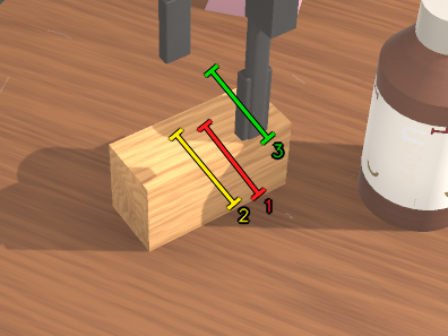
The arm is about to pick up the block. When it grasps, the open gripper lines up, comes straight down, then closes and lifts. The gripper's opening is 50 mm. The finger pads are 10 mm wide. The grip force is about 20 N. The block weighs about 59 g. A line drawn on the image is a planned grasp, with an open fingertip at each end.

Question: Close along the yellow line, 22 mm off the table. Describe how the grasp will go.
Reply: It's held firmly, and lifts cleanly.
